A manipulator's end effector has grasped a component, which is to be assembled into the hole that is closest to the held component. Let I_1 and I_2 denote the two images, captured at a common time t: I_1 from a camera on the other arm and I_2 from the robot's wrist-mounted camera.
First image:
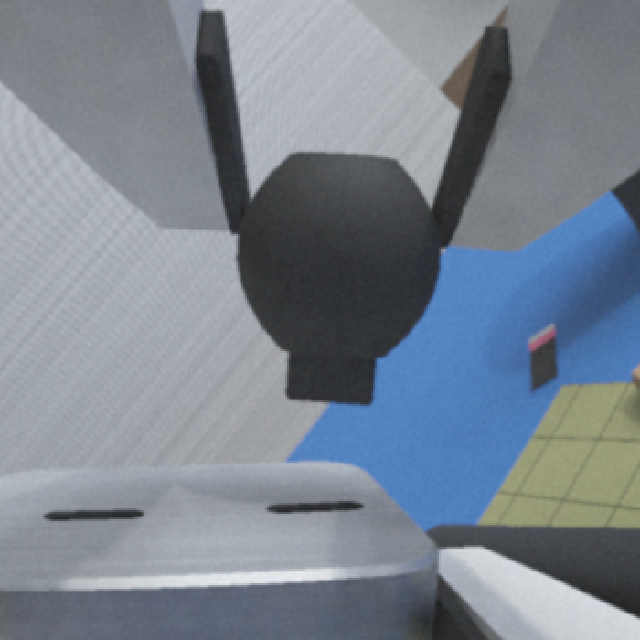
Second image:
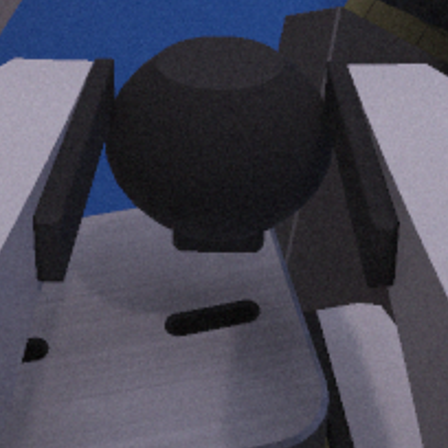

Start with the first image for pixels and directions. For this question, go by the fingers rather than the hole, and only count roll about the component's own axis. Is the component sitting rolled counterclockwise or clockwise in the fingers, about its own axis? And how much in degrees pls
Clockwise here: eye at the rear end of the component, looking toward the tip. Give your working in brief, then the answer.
Across its tip, its midline runs from [288, 398] to [370, 404]
Square in the fingers, that would run from [288, 398] to [370, 404]
So it's rolled about 0°
So: 0°
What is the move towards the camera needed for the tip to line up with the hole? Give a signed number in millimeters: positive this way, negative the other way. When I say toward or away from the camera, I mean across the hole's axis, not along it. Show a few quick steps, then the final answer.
The first image: tip at [329, 401], hole at [315, 507]
The second image: tip at [218, 245], hole at [212, 318]
Let g be the gap along the axis, d the offset away from the first image's camera, and s the offset to the right in the first image
s ≈ 1.2 mm
In the first image it looks 11.7 mm out along the axis: 0.95 g + 0.32 d = 11.7
In the second image it looks 7.9 mm out along the axis: 0.55 g + 0.83 d - 0.08 s = 7.9
Solving: g = 11.7 mm, d = 1.9 mm
So: +1.9
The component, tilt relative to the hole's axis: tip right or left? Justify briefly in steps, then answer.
Tip at [329, 401]
20 mm back along its center line: [340, 220]
If it were straight, that would be at [331, 219]
The difference has a component of 9.8 px right
At about 9.23 px/mm, that's 9.8 / 9.23 = 1.1 mm
Its rear end leans asin(1.1 / 20) = 3° that way, so its tip points left
So: Left
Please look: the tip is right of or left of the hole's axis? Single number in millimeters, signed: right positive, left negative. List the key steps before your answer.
Tip at [329, 401], hole at [315, 507]
Gap along the axis ≈ 11.8 mm
Pushed straight in, it lands at [326, 502]
Its miss has a component of 10.5 px right
Scale that way ≈ 8.81 px/mm
Offset = 10.5 / 8.81 = 1.2 mm
So: +1.2
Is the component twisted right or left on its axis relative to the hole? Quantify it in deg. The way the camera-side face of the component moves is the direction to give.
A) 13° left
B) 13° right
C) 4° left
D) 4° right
A
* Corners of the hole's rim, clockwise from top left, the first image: [270, 506], [355, 502], [360, 508], [273, 512]
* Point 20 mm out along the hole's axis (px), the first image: [319, 329]
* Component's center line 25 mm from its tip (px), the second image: [219, 77]
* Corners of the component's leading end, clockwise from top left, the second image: [176, 238], [260, 239], [260, 252], [175, 251]
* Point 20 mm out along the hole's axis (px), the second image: [202, 211]
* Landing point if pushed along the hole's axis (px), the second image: [223, 305]
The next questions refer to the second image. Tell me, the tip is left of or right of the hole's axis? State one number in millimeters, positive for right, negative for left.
+1.3
